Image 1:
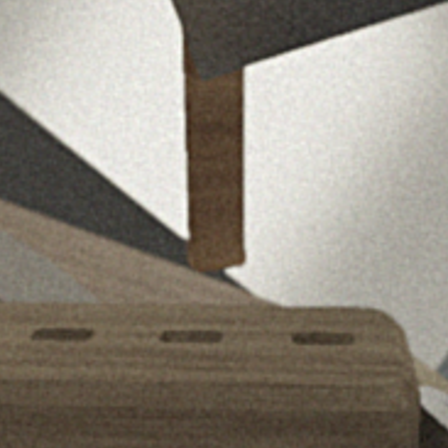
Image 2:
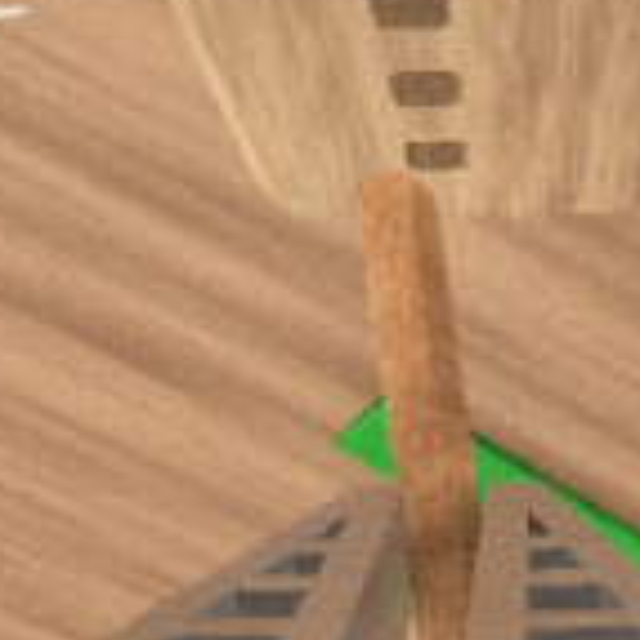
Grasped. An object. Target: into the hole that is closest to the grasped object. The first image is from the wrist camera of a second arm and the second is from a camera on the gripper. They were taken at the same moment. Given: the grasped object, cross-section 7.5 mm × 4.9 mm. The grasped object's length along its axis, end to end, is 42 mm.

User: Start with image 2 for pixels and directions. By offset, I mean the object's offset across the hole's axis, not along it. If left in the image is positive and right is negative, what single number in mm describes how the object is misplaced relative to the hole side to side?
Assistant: +2.6 mm
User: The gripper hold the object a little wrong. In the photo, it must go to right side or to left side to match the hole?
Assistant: Right side
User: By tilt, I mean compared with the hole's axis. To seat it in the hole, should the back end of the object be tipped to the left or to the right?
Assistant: left
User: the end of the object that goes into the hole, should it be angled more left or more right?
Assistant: right
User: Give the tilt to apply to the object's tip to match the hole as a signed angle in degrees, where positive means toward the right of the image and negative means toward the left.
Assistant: +7°
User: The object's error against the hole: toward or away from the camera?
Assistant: Toward
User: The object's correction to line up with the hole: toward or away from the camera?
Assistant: Away
